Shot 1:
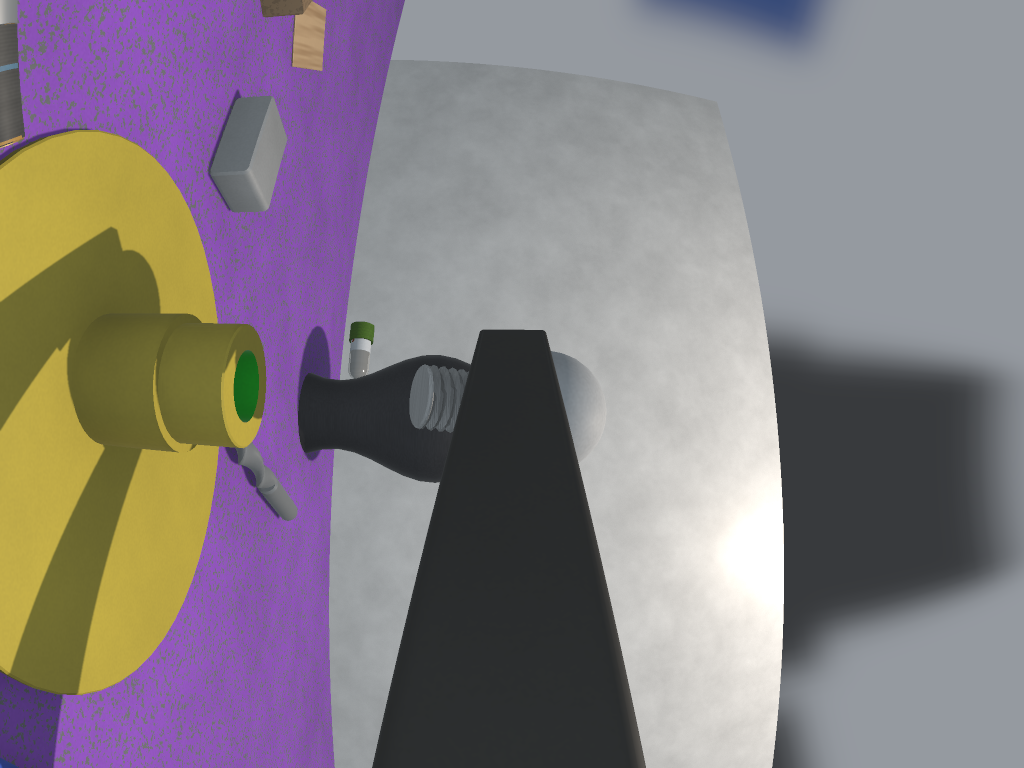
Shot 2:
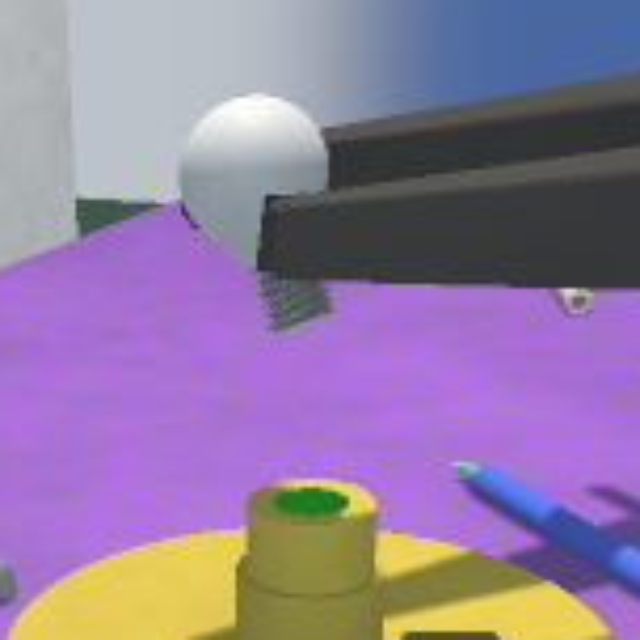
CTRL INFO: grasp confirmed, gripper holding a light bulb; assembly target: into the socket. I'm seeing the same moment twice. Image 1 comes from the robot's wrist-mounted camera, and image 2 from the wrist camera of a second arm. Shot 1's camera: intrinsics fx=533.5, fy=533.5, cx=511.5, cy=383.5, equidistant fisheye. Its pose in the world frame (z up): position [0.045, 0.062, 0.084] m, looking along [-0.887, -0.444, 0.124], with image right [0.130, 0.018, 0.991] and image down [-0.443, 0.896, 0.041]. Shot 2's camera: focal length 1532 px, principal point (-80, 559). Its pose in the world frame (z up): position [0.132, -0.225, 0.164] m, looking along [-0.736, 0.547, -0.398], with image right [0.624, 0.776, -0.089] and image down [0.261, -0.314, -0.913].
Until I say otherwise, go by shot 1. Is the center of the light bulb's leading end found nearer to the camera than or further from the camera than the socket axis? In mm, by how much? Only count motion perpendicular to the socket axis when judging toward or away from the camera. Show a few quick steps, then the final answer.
Shot 1: leading end at (418, 396), socket at (247, 386)
Shot 2: leading end at (304, 323), socket at (310, 501)
Let g be the gap along the axis, d the offset away from shot 1's camera, and s the offset downward in shot 1
s ≈ 0.5 mm
In shot 1 it looks 35.5 mm out along the axis: 0.93 g + 0.36 d = 35.5
In shot 2 it looks -1.7 mm across the axis (right is positive): -0.98 d + 0.22 s = -1.7
Solving: g = 37.5 mm, d = 1.8 mm
So: further, 1.8 mm
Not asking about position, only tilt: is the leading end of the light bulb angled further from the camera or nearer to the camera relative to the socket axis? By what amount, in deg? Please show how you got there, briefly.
If it were straight, the light bulb would be seen about 87° from end-on
It's seen about 108° from end-on
Its back end leans 108 - 87 = 21° further from the camera, so its leading end points nearer to the camera
So: nearer, 21°
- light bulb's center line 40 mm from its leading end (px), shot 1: (575, 415)
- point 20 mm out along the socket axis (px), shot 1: (335, 390)
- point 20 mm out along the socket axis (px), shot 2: (312, 409)
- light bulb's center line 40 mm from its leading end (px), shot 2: (238, 128)
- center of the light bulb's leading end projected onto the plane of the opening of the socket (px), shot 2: (302, 500)
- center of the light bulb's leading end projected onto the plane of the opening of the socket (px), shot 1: (249, 388)
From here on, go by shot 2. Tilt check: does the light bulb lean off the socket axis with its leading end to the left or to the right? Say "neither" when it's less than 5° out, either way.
right
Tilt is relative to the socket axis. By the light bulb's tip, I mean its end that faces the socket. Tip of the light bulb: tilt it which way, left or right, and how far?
19° to the left
